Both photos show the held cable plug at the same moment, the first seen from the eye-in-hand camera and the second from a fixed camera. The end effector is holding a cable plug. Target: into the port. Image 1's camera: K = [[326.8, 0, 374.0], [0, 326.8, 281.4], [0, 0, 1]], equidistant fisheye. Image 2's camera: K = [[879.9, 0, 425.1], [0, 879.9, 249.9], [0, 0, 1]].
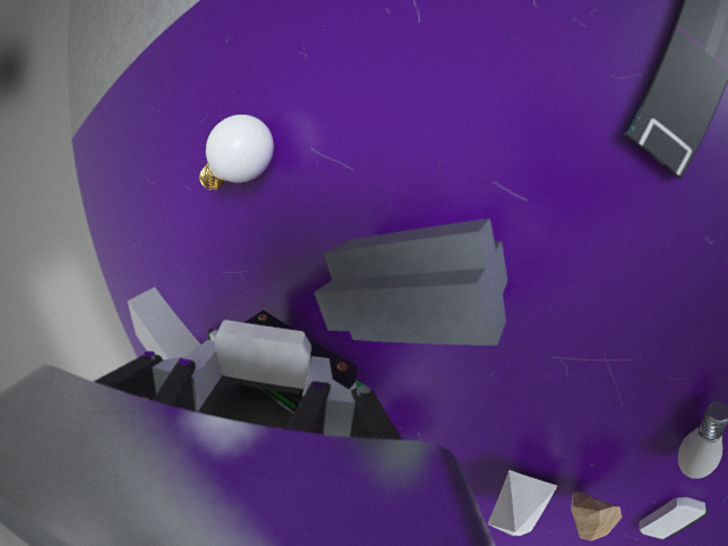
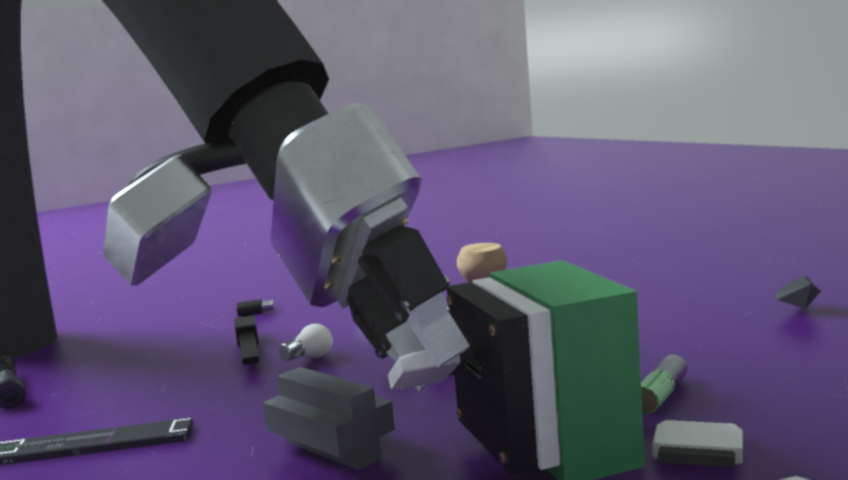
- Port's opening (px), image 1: (272, 390)
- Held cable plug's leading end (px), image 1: (265, 384)
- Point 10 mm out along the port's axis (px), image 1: (270, 375)
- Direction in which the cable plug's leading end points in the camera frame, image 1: [-0.17, 0.82, 0.55]
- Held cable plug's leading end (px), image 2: (463, 361)
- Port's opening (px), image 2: (467, 360)
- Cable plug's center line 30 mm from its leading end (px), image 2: (399, 372)
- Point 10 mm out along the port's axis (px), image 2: (446, 365)
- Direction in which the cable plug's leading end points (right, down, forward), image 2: [0.96, -0.14, 0.26]
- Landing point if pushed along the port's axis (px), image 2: (469, 359)
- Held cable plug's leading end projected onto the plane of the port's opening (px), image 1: (266, 388)
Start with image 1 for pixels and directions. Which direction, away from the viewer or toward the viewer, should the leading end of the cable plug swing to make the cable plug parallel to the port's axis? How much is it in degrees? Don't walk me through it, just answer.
Toward, 1 degree
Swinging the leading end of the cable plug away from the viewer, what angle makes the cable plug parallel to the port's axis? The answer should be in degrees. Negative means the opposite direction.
-1
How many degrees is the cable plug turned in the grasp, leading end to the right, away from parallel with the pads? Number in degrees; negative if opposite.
0
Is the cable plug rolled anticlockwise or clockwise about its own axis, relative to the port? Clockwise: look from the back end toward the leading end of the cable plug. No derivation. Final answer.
Anticlockwise
